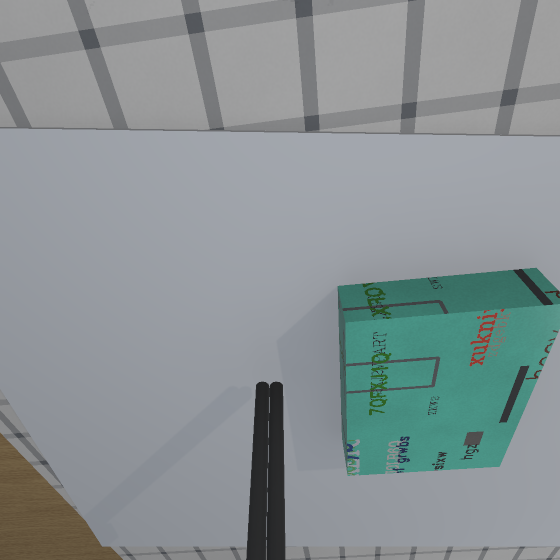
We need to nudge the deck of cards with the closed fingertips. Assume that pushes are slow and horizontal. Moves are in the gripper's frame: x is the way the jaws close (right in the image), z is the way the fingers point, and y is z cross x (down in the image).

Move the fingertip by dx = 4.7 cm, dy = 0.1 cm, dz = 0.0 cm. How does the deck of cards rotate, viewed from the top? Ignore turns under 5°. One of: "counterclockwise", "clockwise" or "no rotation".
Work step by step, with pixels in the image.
The push goes from [269, 389] to [389, 390].
In the image, it goes mostly right.
The center of mass is at [428, 387]. Projected to the push's height, it's at [429, 391].
The push's line passes through the center of mass.
Pushing right, through the center of mass, slides it with almost no turn.
Answer: no rotation

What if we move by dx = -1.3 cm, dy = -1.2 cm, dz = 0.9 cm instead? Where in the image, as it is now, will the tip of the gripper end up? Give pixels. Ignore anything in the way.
[237, 351]

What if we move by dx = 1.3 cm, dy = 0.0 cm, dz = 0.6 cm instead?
[301, 376]

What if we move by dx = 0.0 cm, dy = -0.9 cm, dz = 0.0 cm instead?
[269, 373]

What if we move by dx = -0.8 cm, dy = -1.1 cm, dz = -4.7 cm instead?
[237, 504]

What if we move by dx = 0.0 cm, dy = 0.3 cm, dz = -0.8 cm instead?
[269, 411]

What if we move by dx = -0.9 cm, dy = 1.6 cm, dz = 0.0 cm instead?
[247, 413]
